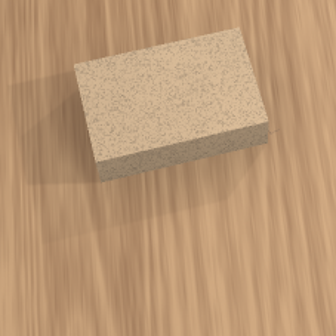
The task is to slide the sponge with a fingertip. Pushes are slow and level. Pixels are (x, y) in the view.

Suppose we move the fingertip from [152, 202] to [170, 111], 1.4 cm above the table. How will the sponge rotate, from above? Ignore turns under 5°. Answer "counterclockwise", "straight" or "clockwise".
straight
